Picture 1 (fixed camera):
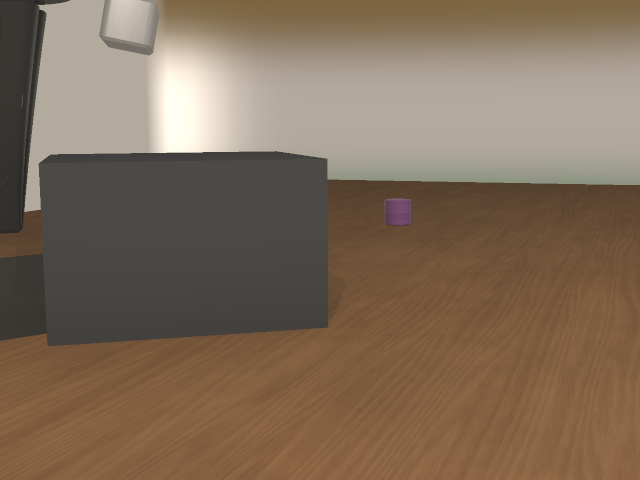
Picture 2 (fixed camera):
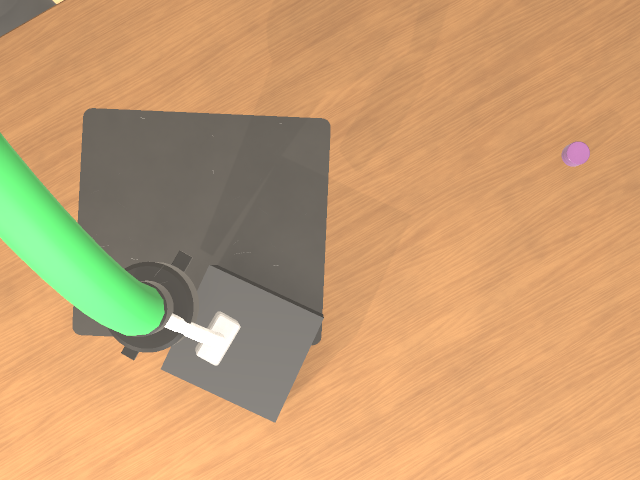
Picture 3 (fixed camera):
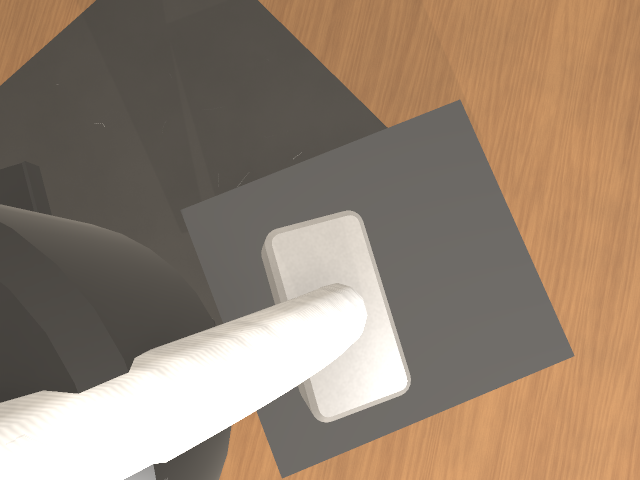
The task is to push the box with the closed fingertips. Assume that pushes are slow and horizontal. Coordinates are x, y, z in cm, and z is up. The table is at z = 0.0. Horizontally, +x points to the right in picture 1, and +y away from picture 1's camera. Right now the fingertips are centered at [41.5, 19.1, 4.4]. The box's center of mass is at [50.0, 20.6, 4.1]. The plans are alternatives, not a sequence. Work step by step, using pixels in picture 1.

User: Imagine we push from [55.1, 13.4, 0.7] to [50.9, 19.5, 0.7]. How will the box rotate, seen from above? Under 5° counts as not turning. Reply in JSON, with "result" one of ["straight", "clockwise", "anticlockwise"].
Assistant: Center of mass: [178, 234]
Path: [268, 329] to [194, 302]
Looking along the push, its line passes 0.1 cm right of the center of mass.
That leaves almost no lever to turn it.
Answer: {"result": "straight"}

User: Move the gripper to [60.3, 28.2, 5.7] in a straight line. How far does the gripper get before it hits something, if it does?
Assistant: Path of the gripper's tip: [6, 232] to [367, 191]
Height above the table: 4.4 cm to 5.7 cm
After 0.9 cm, a finger hits the box at [47, 157].
Answer: About 0.9 cm

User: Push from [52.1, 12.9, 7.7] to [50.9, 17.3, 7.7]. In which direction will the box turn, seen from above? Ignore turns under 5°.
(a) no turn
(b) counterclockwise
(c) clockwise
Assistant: Center of mass: [178, 234]
Path: [196, 173] to [185, 168]
Looking along the push, its line passes 0.1 cm right of the center of mass.
That leaves almost no lever to turn it.
Answer: a

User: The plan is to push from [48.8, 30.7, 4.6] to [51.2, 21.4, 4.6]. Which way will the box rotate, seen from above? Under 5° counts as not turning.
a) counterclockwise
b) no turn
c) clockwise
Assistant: Center of mass: [178, 234]
Path: [185, 207] to [204, 223]
Looking along the push, its line passes 1.4 cm left of the center of mass.
Pushing on the left turns it clockwise.
Answer: c

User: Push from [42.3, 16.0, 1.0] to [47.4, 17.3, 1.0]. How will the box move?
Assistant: Center of mass: [178, 234]
Path: [5, 311] to [117, 305]
Looking along the push, its line passes 2.6 cm right of the center of mass.
Pushing on the right turns it counterclockwise.
Answer: It slides, and turns counterclockwise by about 10° (seen from above).

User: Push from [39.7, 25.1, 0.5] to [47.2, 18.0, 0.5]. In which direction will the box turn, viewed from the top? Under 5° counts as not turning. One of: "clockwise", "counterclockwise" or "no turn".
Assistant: Center of mass: [178, 234]
Path: [16, 285] to [117, 311]
Looking along the push, its line passes 3.8 cm right of the center of mass.
Pushing on the right turns it counterclockwise.
Answer: counterclockwise
